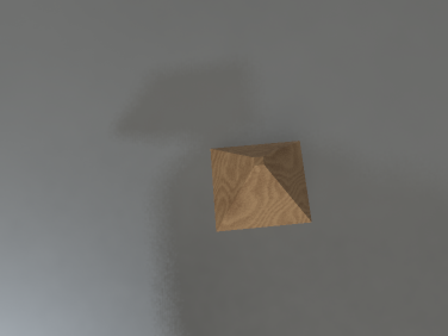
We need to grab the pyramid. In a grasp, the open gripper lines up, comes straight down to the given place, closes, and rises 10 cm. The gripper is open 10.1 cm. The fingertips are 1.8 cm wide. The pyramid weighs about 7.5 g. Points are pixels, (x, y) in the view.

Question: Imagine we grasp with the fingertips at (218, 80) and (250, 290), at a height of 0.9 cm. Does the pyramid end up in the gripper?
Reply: No
